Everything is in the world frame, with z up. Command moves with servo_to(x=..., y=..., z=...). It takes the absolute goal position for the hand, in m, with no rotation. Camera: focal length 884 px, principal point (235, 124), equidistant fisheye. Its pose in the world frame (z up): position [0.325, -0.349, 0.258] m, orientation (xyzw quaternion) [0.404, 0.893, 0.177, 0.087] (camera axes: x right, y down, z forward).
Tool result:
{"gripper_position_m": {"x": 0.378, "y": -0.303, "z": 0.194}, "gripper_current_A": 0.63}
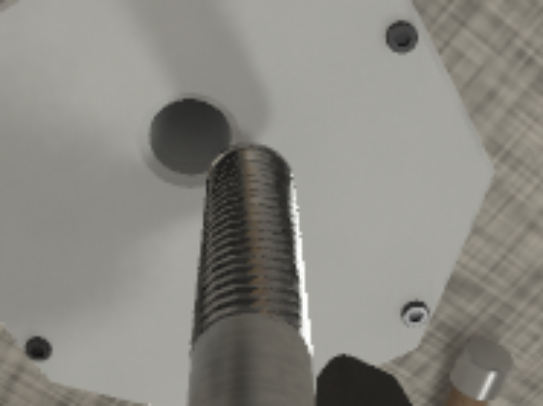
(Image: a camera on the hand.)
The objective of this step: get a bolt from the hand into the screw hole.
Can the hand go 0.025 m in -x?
servo_to(x=0.353, y=-0.303, z=0.194)
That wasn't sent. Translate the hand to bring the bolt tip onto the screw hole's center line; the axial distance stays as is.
servo_to(x=0.384, y=-0.313, z=0.194)
